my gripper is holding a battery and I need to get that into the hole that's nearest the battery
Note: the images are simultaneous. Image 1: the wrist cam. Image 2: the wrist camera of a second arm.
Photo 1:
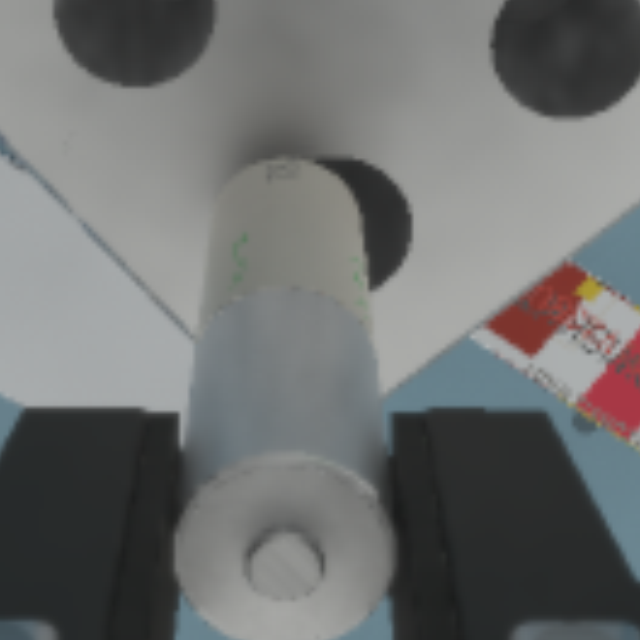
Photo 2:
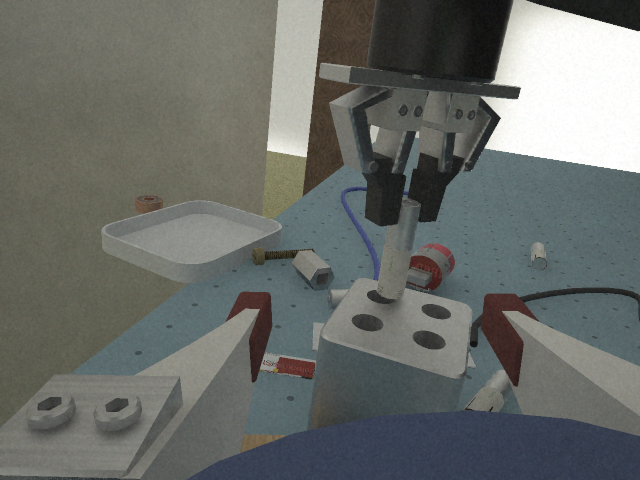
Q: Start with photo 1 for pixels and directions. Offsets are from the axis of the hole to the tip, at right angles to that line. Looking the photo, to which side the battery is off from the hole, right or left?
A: Left

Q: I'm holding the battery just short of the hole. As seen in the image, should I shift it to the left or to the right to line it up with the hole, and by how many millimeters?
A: To the right, 4.7 mm

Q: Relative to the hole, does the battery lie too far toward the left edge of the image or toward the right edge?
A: It lies too far toward the left edge.

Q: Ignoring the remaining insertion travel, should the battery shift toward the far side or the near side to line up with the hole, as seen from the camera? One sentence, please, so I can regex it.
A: It should shift toward the far side.

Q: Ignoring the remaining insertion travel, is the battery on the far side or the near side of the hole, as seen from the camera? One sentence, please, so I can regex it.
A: It is on the near side.
